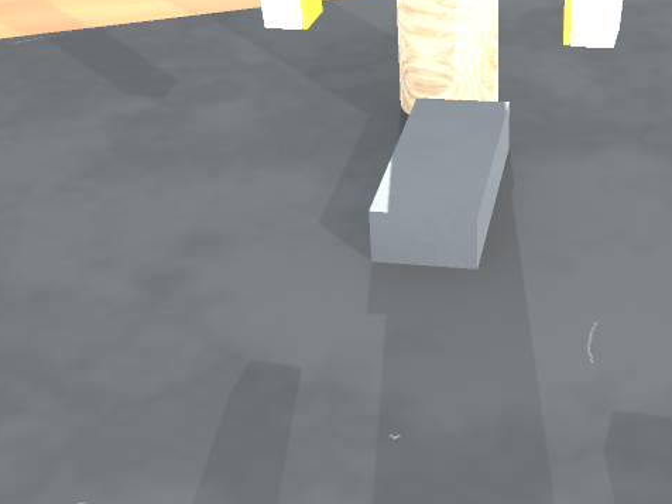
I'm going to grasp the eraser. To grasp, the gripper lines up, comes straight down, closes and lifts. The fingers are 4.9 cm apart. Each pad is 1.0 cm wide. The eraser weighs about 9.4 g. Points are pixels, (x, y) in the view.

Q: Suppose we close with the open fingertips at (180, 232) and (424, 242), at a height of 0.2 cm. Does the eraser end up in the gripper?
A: No
